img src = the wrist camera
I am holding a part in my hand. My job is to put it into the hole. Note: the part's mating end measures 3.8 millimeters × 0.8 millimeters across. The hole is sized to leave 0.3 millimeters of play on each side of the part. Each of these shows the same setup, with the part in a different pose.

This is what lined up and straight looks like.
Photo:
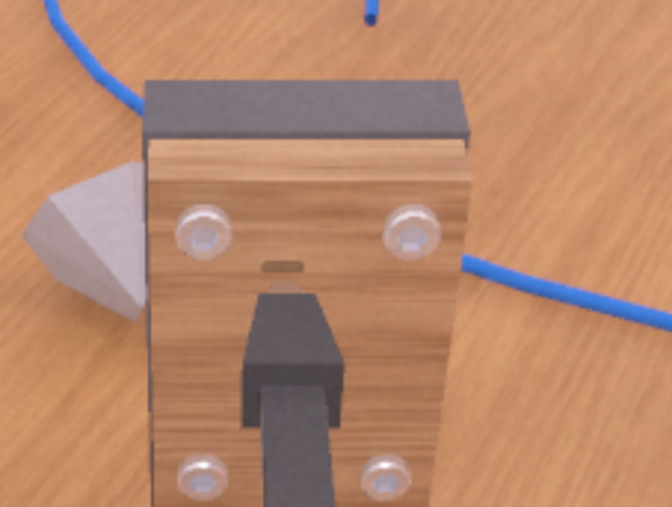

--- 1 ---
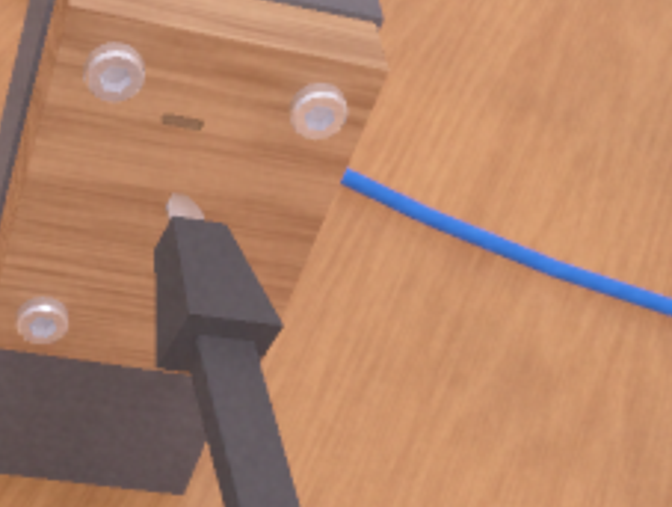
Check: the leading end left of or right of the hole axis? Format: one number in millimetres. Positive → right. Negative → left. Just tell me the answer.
-1.3
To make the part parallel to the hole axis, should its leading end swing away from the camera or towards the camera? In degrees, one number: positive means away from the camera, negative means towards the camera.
+8
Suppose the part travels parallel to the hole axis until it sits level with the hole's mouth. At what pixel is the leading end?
(169, 126)

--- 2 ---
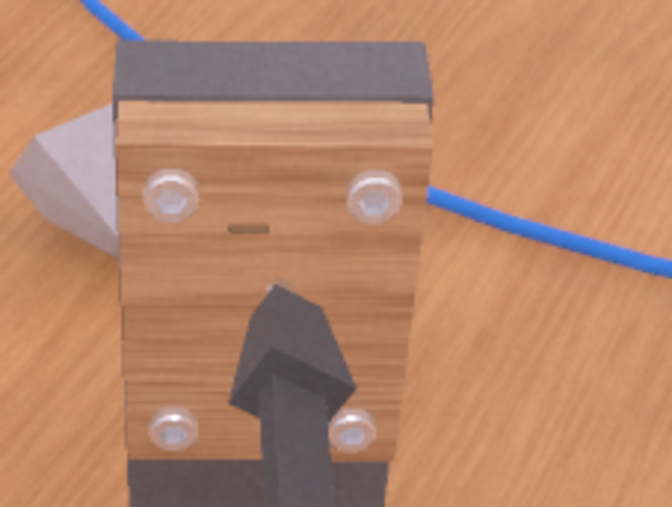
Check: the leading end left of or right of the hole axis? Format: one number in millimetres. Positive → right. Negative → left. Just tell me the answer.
+3.4
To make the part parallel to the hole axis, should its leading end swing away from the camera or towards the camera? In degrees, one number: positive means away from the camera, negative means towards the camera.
-3
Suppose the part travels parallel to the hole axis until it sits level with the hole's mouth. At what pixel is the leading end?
(281, 228)

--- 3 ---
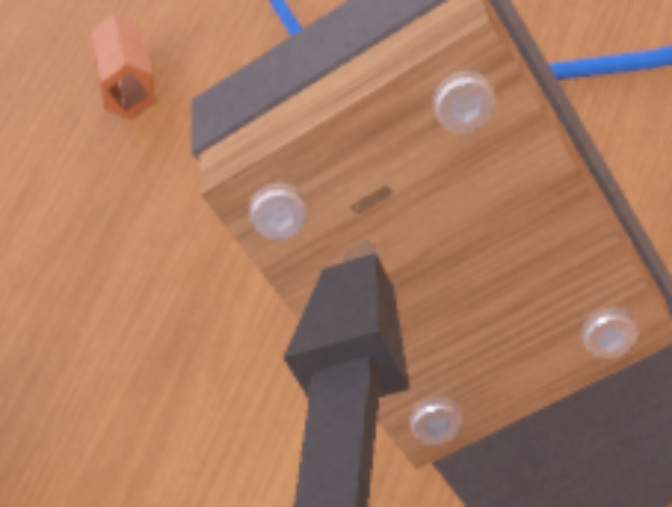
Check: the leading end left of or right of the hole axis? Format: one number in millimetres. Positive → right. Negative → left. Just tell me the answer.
-1.5
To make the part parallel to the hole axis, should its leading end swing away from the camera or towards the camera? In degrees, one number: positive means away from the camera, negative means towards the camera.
+5
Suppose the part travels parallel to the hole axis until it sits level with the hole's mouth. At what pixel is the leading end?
(359, 222)

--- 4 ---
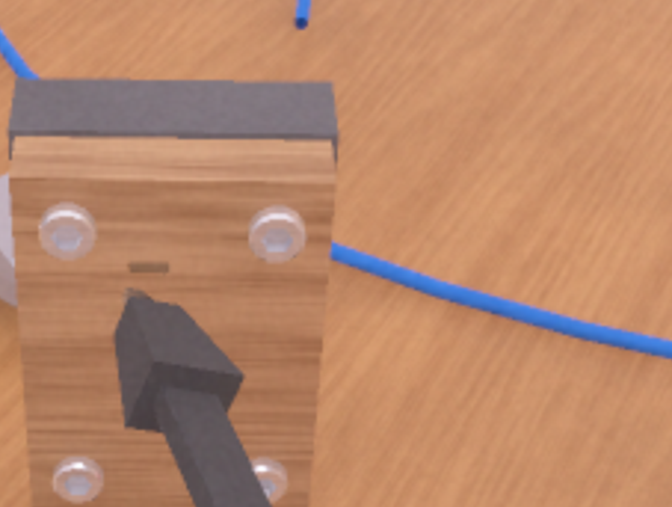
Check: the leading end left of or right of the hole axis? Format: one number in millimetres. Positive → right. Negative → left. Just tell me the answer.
-1.5
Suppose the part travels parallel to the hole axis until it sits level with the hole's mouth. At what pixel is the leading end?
(133, 272)

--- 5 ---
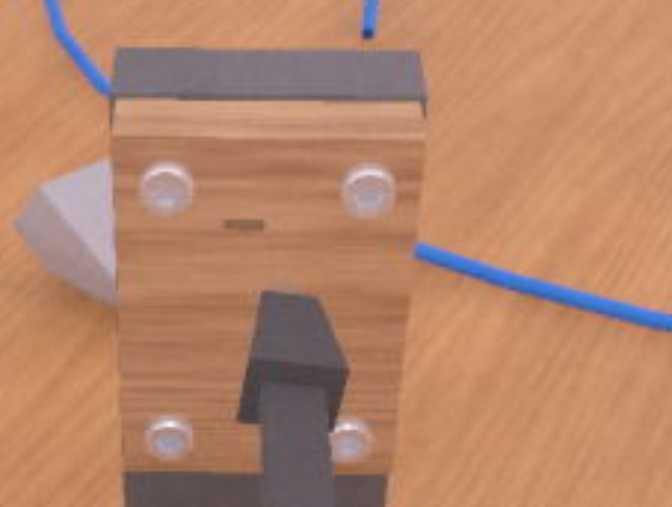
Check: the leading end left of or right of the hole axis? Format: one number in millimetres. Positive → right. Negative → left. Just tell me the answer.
+4.0
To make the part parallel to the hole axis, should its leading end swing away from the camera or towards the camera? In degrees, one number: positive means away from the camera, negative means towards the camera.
+2
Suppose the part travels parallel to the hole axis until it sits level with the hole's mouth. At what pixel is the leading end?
(282, 231)

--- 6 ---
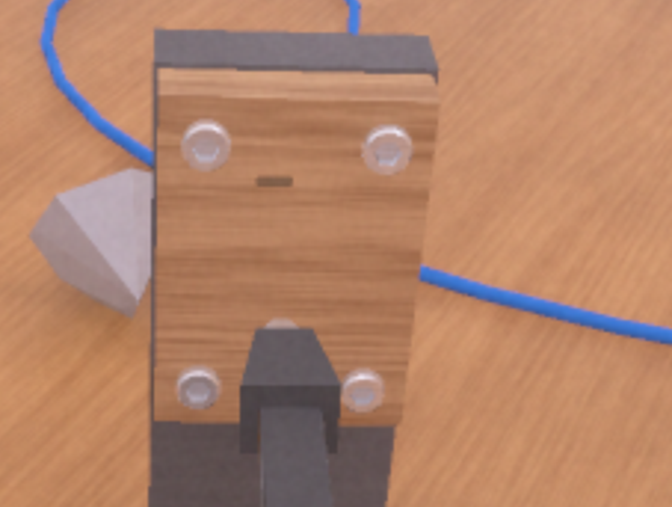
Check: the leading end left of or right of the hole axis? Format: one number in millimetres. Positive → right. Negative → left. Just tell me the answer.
-0.7
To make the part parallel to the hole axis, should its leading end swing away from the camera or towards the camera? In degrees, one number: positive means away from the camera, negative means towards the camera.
0
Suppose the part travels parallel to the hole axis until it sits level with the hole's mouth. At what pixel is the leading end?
(269, 195)

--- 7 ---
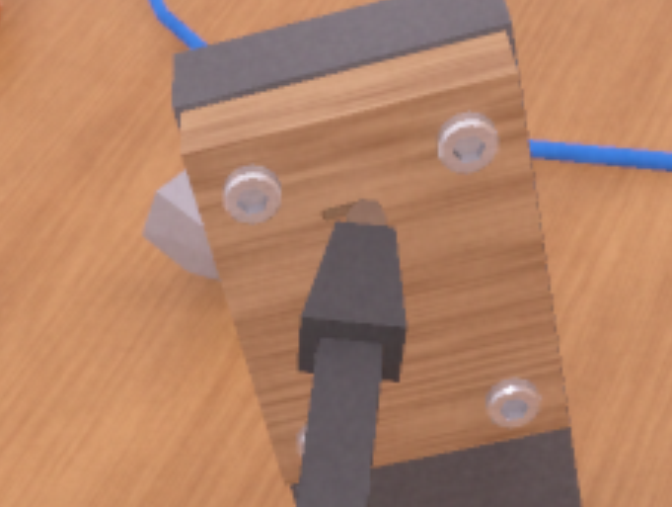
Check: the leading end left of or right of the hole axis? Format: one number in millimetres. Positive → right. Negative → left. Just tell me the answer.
+2.5
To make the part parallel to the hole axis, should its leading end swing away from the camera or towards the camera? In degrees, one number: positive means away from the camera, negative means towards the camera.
+11
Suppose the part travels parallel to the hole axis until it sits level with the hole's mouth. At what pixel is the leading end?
(367, 193)
